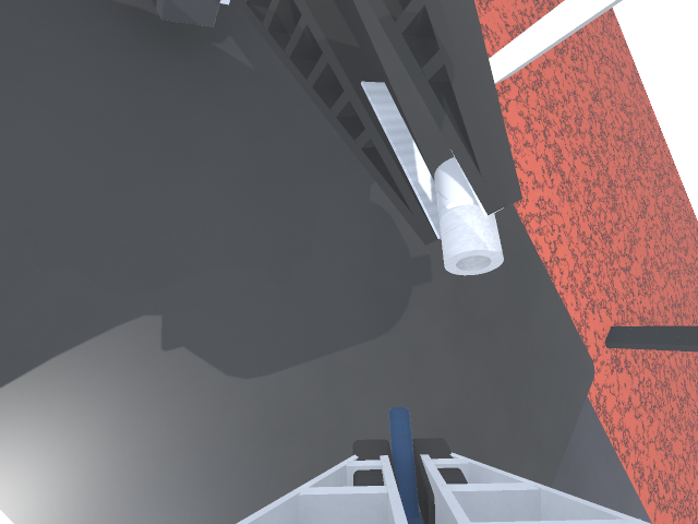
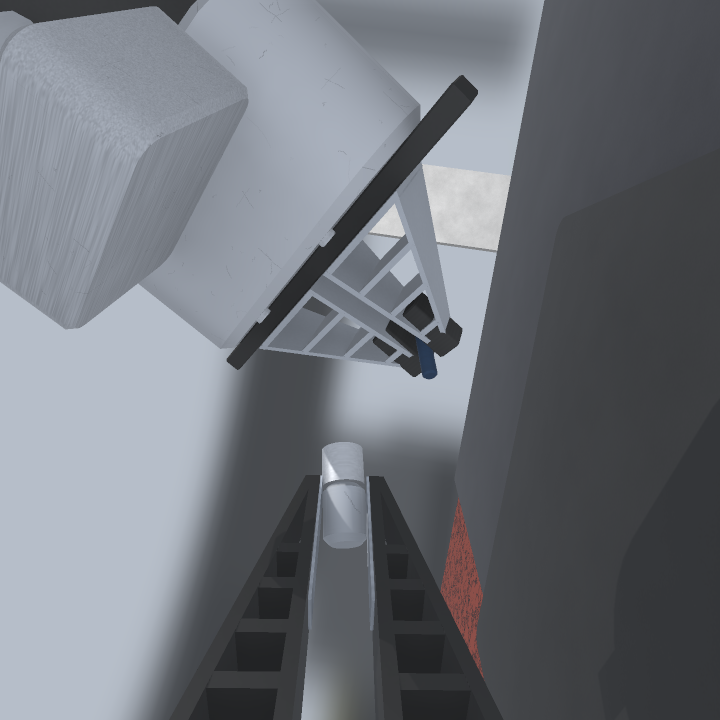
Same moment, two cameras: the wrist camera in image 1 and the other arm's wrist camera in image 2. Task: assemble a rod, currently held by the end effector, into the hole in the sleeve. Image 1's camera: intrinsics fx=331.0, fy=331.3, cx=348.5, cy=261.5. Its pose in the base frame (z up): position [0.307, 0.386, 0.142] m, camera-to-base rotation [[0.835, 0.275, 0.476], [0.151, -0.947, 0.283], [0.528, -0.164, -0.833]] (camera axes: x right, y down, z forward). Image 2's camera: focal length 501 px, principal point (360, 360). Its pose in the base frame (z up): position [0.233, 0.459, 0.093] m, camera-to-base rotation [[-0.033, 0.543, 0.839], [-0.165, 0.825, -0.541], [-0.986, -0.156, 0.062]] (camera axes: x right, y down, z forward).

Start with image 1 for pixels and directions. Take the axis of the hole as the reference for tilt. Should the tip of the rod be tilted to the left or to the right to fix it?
The tip should be tilted to the right.
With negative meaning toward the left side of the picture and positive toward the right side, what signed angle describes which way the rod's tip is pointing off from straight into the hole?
-3°
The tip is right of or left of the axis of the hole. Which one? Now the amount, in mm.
17 mm left
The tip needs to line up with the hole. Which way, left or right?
Right
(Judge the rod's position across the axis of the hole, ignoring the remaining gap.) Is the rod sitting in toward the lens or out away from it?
out
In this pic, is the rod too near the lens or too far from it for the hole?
Too far
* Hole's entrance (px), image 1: (473, 263)
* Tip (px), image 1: (398, 407)
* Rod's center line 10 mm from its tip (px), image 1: (403, 459)
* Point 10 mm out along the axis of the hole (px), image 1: (481, 313)
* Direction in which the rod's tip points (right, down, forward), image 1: [-0.02, -0.89, 0.45]
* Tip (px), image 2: (430, 376)
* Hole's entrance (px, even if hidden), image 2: (342, 450)
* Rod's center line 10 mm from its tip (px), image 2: (425, 349)
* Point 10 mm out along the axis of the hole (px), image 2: (340, 416)
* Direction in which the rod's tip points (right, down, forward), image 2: [0.08, 0.81, -0.58]
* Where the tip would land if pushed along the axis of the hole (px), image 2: (441, 451)
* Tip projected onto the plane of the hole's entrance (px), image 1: (395, 305)
